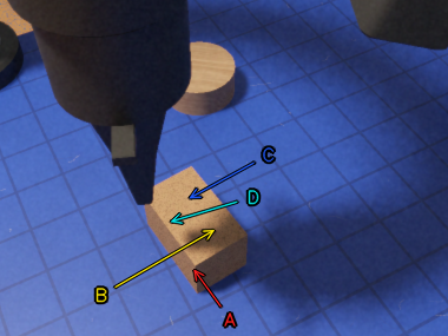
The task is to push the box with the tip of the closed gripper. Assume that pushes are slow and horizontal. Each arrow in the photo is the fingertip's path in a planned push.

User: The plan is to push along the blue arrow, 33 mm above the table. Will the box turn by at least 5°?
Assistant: Yes.
